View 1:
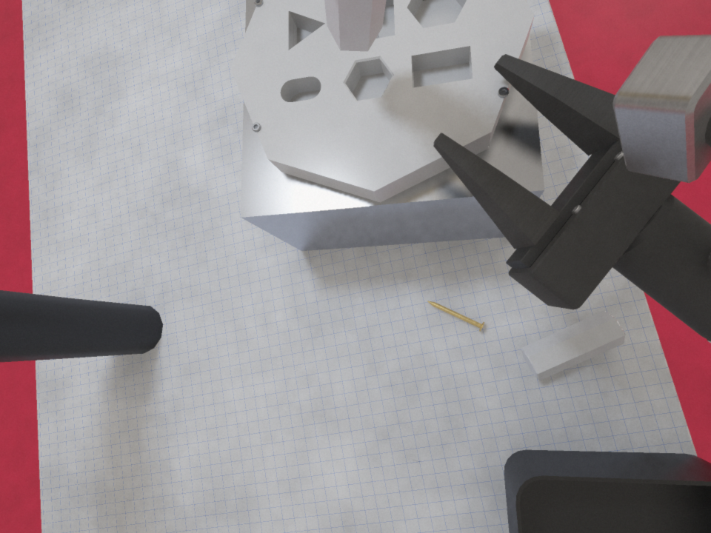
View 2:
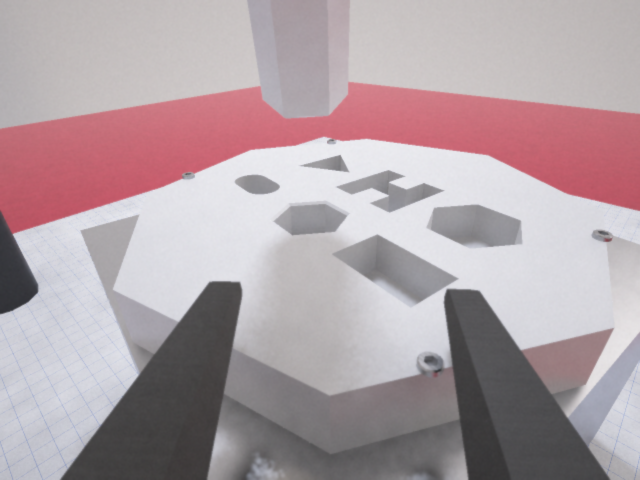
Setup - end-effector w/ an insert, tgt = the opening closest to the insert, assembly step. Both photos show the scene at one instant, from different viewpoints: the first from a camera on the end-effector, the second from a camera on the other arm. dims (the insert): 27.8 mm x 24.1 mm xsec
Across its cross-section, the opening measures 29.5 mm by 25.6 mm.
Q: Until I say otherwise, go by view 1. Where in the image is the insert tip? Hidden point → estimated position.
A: [354, 27]
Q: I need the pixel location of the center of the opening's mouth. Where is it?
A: [368, 78]
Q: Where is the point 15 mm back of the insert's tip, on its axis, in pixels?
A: [355, 9]
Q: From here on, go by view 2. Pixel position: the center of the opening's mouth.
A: [310, 216]
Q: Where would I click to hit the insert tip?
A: [305, 99]
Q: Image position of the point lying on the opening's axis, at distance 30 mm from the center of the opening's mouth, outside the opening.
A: [307, 140]
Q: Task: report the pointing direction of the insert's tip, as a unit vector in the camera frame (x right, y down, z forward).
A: [0.03, 0.66, 0.75]
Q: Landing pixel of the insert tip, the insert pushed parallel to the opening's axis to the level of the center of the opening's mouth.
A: [310, 218]
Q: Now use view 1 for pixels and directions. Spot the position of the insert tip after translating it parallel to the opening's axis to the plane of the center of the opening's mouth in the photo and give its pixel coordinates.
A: [370, 79]
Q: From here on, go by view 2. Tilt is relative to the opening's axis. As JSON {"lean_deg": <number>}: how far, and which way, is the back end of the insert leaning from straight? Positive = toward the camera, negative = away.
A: {"lean_deg": 17}
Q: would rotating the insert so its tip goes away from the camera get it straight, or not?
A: no
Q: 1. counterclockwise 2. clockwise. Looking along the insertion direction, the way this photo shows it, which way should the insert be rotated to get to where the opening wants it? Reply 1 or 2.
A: 1
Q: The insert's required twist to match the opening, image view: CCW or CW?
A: CCW
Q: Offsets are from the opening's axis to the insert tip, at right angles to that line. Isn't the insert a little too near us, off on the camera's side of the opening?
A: Yes
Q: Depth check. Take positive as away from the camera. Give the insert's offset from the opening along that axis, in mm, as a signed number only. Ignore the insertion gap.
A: -2.0
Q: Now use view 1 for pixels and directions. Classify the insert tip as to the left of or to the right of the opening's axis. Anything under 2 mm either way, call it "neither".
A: neither
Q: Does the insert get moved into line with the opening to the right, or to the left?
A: left
